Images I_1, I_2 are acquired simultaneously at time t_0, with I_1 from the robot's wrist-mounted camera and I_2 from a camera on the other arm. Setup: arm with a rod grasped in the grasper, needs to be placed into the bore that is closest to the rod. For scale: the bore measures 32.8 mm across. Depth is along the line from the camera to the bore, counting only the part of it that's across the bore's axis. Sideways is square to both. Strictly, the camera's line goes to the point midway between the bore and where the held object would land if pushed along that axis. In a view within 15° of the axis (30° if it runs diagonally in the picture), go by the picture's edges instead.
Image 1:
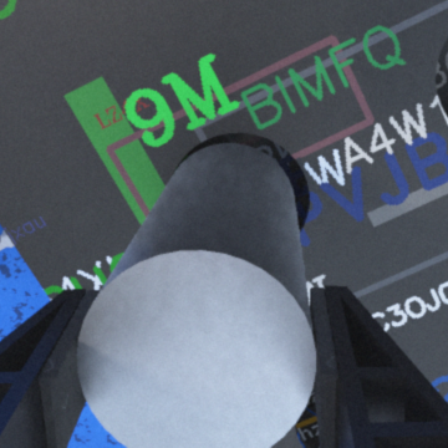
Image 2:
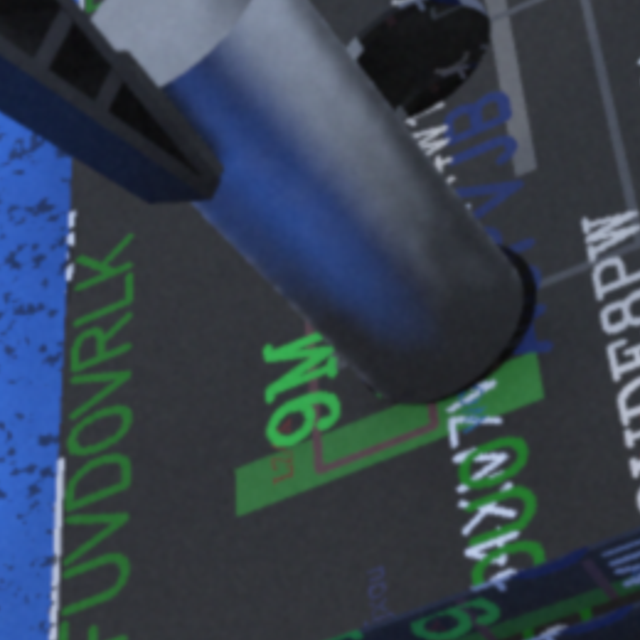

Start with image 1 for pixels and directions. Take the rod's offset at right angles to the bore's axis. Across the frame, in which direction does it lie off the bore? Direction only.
left
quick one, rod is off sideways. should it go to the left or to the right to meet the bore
to the right
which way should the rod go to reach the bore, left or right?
right
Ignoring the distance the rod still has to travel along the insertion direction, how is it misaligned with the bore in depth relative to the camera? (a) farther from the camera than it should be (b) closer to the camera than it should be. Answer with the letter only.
a
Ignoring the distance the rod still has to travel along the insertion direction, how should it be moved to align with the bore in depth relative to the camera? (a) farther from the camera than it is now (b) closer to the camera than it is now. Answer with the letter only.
b
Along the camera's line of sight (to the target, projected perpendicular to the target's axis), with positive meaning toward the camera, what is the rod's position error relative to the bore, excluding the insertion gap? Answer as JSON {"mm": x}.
{"mm": -1}
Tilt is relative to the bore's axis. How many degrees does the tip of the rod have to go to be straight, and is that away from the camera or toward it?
4°, toward the camera
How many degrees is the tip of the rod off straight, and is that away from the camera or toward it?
4°, away from the camera
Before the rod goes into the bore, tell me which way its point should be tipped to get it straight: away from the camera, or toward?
Toward
